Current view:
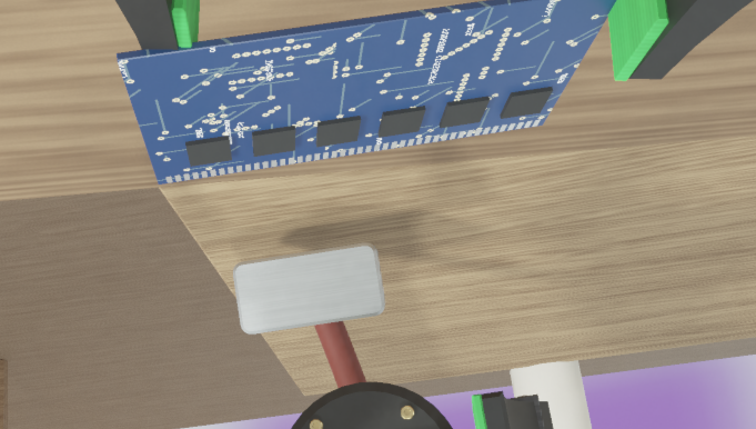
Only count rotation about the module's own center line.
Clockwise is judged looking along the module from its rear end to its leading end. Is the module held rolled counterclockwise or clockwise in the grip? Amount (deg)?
counterclockwise, 11°
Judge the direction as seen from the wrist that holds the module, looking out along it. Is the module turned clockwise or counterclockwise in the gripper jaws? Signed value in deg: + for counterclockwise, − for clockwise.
11
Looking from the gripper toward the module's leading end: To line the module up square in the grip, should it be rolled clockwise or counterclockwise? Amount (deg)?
clockwise, 11°
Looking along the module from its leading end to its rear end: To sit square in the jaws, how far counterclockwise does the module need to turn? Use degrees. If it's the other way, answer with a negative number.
11
